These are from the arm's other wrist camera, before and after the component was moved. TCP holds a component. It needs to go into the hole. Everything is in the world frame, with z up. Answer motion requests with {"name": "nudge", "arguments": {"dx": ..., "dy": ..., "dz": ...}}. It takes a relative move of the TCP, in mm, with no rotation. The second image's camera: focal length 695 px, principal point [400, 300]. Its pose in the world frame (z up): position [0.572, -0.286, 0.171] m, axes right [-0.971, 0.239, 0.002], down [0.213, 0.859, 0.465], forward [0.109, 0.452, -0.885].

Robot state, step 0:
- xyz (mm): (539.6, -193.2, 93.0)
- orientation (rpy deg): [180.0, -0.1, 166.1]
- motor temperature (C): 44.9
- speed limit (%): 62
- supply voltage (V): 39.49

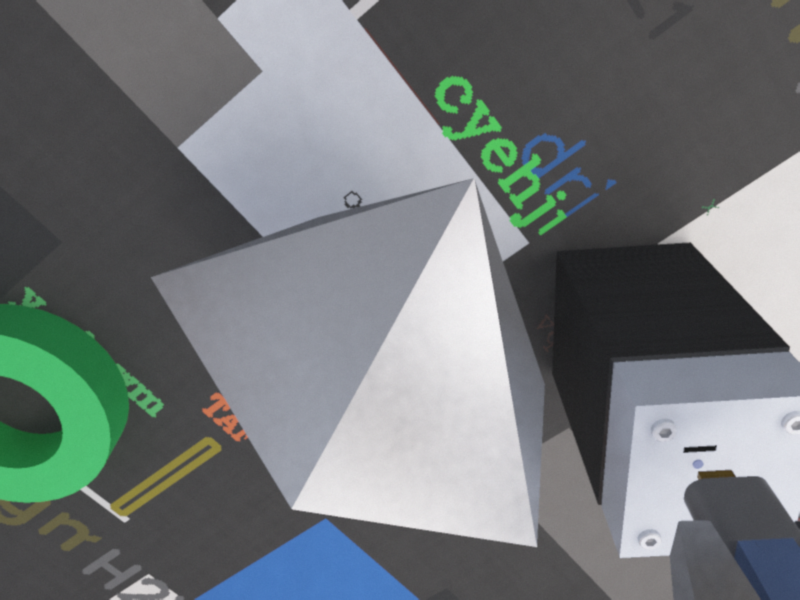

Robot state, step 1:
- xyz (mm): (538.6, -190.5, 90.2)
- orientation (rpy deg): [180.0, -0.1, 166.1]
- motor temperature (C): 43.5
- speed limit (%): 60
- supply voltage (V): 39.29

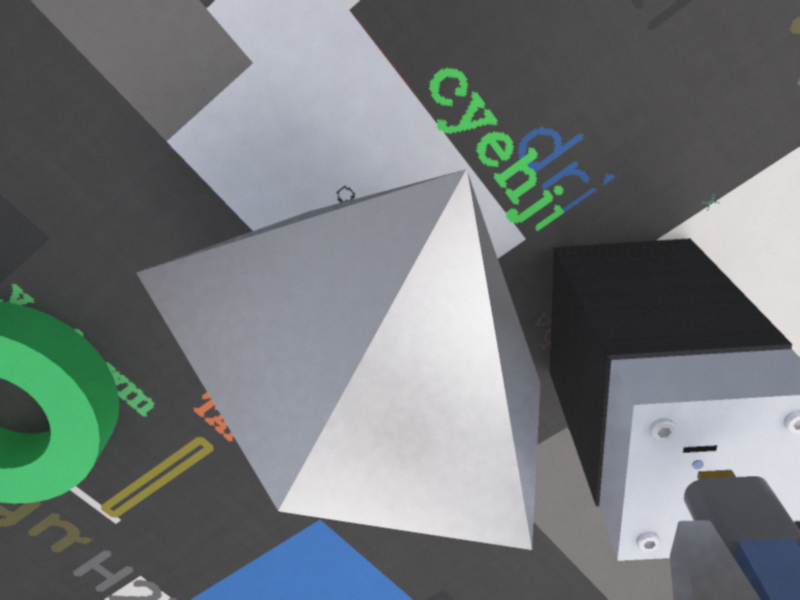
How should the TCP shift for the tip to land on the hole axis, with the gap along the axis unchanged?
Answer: {"name": "nudge", "arguments": {"dx": 0.0, "dy": 0.0, "dz": 0.0}}

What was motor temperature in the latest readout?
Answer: 43.5 C

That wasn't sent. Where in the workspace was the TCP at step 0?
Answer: (539.6, -193.2, 93.0)

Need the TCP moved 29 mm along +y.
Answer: {"name": "nudge", "arguments": {"dx": 0.0, "dy": 29.0, "dz": 0.0}}
